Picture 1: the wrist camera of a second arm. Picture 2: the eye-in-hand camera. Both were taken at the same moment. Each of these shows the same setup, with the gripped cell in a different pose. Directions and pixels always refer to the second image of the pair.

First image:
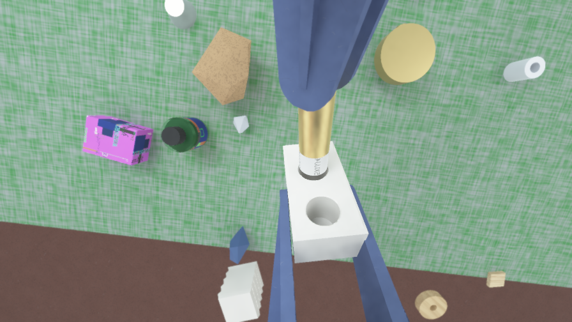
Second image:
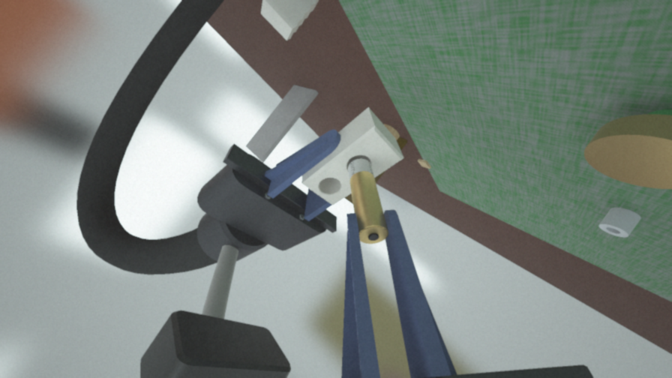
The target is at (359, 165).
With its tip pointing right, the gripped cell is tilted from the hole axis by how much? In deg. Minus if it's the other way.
0
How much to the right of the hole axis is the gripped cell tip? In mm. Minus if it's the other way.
0.0
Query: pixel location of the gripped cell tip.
(359, 167)

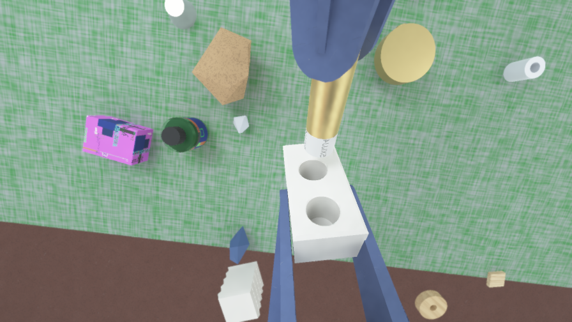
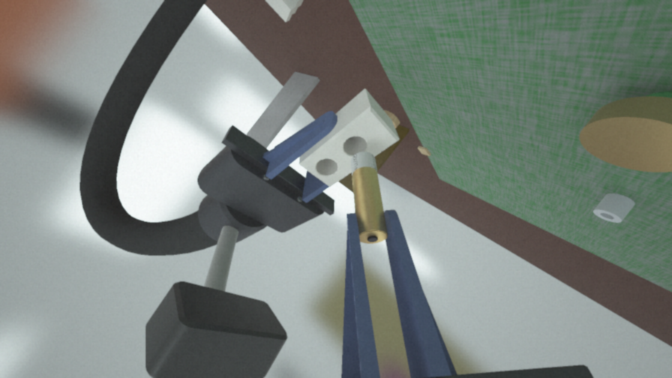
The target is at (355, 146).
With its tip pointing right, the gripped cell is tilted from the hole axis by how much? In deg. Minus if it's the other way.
3
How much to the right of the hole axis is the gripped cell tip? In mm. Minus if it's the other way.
3.1
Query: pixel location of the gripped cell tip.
(362, 160)

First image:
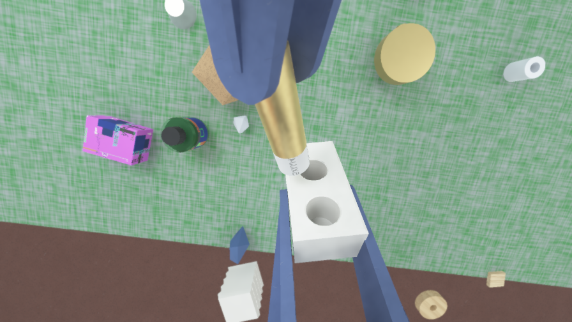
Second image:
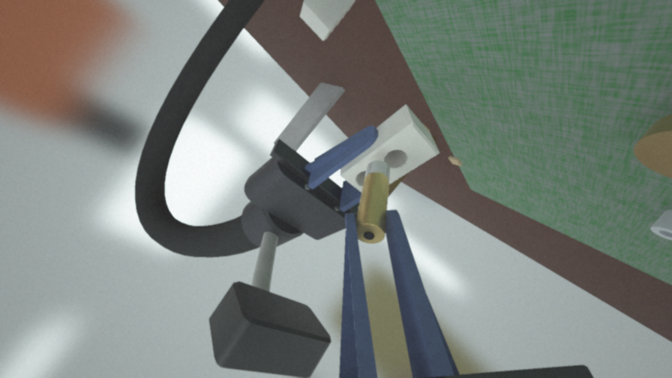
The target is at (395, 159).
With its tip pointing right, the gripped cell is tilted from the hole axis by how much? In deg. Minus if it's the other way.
9
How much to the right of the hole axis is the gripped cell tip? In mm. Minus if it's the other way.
-11.7
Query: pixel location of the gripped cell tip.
(378, 169)

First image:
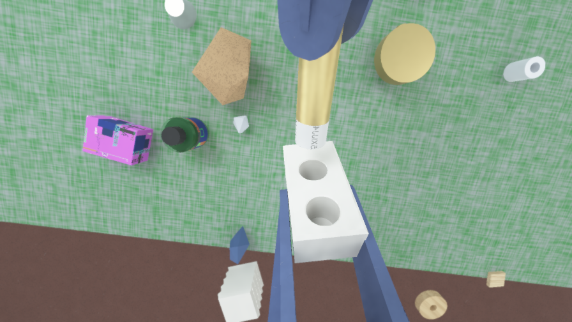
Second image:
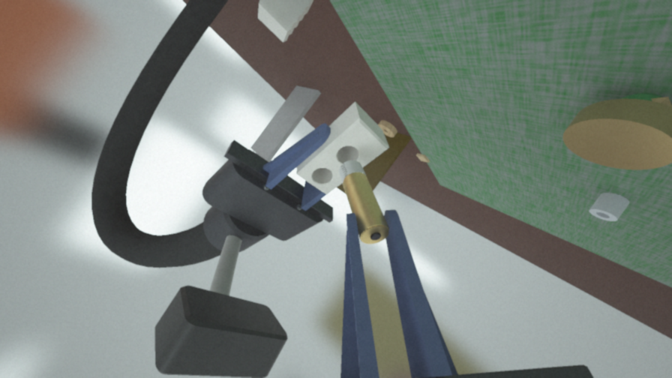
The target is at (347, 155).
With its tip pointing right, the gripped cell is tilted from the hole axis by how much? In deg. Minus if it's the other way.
-8
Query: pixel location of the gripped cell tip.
(350, 169)

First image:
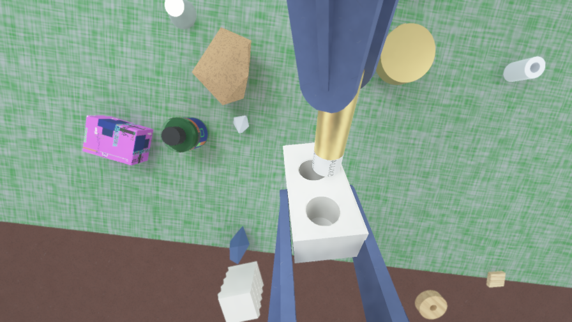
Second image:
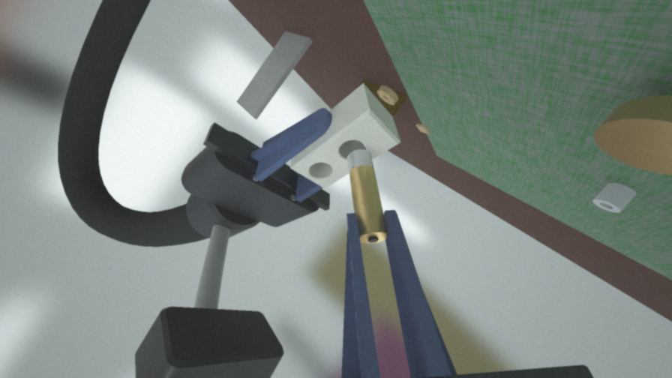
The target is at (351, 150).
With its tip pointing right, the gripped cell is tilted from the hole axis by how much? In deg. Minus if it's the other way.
0
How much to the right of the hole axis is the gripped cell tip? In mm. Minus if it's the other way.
3.4
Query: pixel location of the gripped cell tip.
(359, 157)

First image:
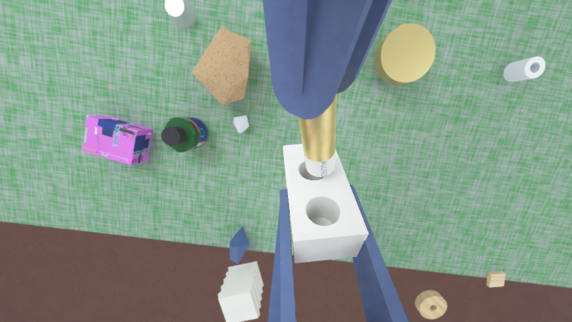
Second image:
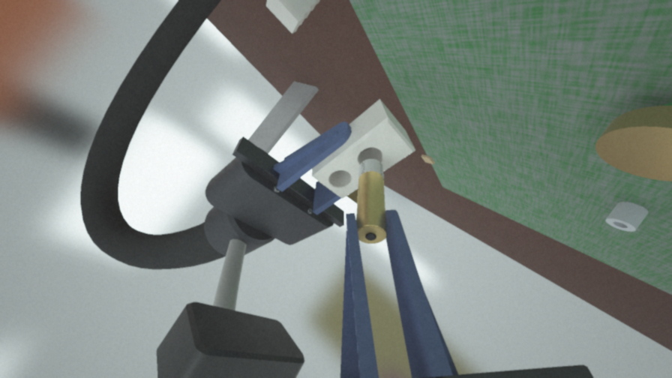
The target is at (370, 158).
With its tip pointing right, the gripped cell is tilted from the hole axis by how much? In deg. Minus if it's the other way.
9
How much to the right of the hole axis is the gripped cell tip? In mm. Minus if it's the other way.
-1.1
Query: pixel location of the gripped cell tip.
(371, 168)
